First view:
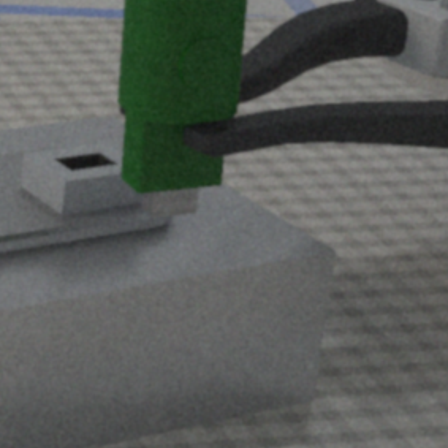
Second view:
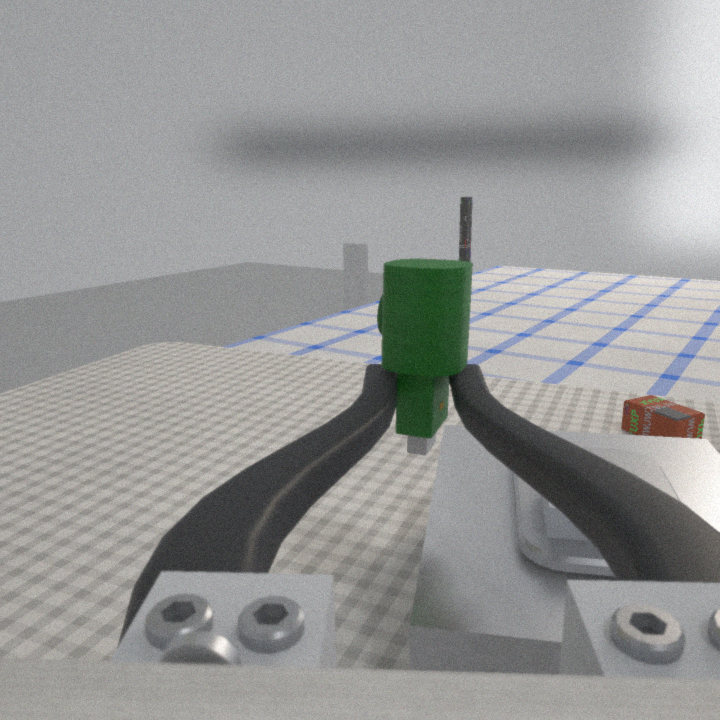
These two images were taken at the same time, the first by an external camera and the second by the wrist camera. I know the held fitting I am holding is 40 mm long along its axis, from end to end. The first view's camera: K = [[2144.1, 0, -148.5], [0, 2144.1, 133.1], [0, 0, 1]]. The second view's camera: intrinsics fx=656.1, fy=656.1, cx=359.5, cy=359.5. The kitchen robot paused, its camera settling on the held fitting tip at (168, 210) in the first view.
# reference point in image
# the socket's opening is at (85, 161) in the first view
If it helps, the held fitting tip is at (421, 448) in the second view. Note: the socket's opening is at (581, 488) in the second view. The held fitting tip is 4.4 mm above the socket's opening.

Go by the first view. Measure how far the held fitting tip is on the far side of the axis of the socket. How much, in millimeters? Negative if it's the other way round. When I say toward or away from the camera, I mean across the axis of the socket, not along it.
-29.7
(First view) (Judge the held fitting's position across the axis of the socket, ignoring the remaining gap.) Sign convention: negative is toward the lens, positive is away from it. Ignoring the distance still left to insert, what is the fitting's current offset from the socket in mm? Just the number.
-29.7
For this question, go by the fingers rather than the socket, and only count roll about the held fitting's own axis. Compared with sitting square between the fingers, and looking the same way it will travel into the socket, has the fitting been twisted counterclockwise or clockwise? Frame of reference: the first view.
clockwise
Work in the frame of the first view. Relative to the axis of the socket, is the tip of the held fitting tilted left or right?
right
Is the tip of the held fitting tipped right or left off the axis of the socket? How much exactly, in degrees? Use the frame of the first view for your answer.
right, 2 degrees
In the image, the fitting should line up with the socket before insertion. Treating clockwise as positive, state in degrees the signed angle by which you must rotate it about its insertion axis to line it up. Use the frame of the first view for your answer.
-10°
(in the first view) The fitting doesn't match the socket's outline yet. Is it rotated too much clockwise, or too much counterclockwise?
It's rotated too much clockwise.
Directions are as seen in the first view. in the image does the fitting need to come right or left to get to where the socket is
left
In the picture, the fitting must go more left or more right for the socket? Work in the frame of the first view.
More left
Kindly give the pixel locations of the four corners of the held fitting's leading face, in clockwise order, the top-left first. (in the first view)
(142, 208), (184, 204), (195, 213), (152, 217)
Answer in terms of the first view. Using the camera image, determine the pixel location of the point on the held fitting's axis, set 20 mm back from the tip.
(177, 98)
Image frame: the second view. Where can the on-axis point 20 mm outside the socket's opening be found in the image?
(589, 395)
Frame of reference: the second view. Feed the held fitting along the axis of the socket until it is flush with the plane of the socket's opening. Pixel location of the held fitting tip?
(421, 466)
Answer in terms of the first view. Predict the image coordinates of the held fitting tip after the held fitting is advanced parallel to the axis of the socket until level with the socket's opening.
(165, 234)
